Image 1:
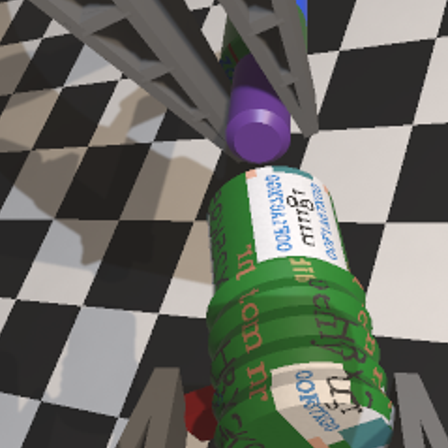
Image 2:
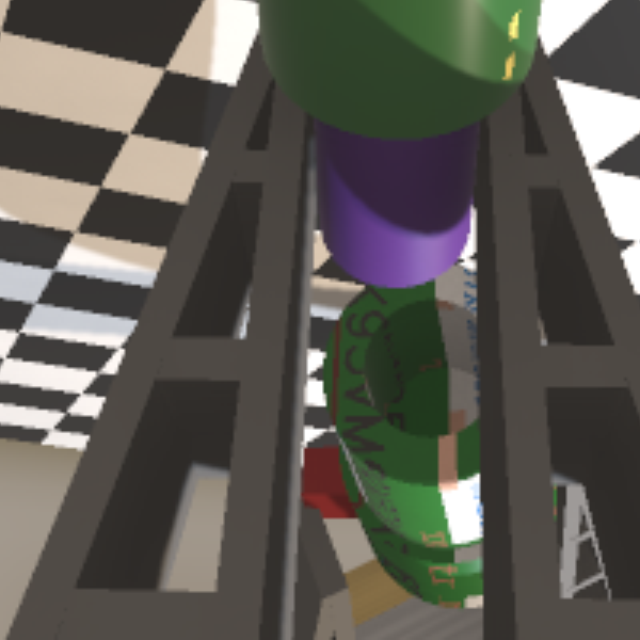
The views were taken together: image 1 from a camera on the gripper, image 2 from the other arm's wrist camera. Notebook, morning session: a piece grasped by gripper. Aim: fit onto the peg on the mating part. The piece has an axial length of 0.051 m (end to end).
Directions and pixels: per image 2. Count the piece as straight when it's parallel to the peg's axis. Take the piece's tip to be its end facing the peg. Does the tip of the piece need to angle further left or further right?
Further right
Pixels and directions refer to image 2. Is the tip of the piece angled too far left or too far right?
Too far left
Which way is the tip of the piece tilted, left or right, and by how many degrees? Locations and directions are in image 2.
Left, 6 degrees
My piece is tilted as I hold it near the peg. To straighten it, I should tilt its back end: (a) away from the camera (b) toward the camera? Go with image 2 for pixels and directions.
b
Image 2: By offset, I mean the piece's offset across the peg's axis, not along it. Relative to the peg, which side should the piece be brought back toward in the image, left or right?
Left
